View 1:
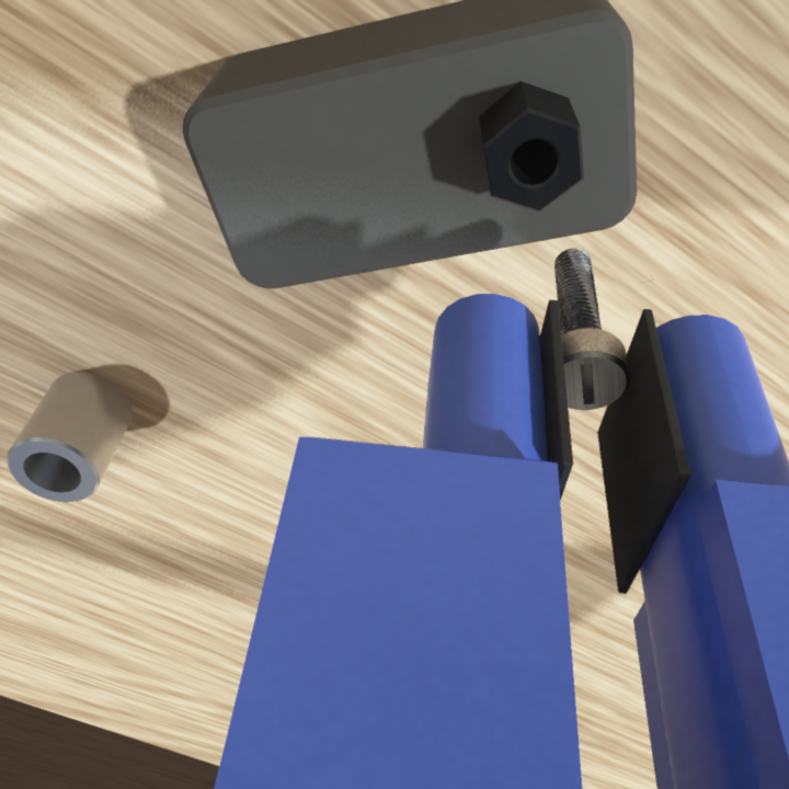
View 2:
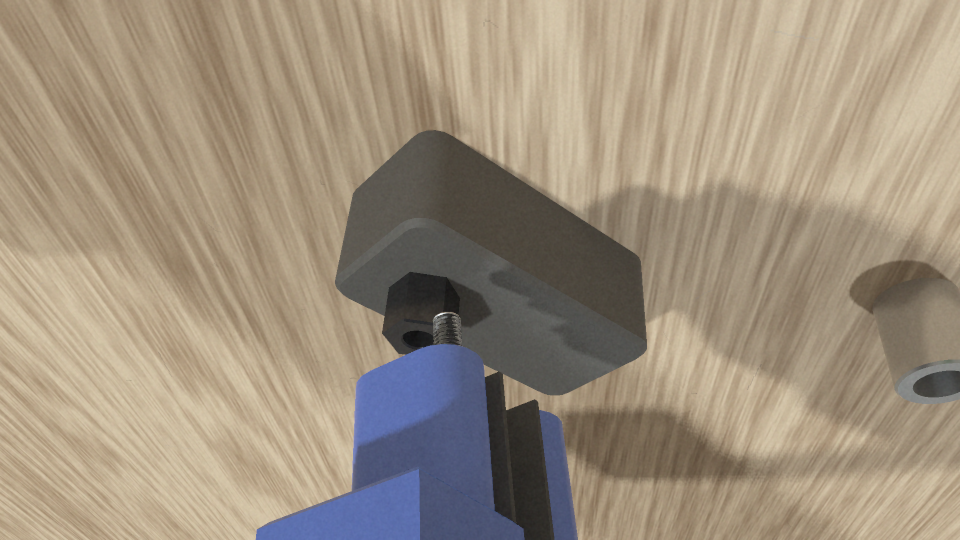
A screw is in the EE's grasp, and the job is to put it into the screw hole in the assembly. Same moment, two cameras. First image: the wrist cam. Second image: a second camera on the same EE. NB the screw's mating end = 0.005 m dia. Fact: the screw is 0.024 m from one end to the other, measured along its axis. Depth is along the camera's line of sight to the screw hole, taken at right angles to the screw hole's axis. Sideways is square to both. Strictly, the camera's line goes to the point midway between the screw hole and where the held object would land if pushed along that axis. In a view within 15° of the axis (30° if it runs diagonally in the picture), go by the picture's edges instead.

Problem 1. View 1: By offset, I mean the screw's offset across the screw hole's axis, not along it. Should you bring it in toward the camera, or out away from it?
In toward the camera
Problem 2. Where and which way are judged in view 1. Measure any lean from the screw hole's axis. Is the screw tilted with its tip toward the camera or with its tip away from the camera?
It's tilted 5° with its tip toward the camera.
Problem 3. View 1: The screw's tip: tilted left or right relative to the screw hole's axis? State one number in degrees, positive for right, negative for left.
5
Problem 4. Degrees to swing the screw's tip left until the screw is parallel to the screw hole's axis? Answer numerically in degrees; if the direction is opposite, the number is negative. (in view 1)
5
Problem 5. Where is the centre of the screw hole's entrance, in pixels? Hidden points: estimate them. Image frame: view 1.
(534, 163)
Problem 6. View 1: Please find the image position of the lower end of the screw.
(572, 262)
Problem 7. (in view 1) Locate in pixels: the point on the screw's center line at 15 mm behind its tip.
(581, 334)
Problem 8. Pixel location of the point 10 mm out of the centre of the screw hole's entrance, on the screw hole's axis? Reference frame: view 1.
(542, 196)
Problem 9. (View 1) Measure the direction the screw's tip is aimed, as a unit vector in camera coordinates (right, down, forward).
[0.09, -0.71, 0.69]
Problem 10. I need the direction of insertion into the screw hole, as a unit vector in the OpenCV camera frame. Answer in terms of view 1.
[0.04, -0.63, 0.77]
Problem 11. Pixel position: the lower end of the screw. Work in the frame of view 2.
(446, 319)
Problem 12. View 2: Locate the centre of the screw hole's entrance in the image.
(418, 340)
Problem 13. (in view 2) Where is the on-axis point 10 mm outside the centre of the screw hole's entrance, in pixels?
(413, 386)
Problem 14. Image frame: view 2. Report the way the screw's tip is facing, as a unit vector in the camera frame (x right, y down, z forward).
[-0.06, -0.77, 0.64]
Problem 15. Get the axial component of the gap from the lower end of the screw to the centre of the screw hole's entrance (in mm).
3.3
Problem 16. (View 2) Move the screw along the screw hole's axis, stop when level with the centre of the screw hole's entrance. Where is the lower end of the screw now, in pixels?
(448, 304)
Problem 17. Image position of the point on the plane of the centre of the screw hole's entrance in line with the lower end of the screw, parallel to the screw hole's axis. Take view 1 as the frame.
(569, 250)
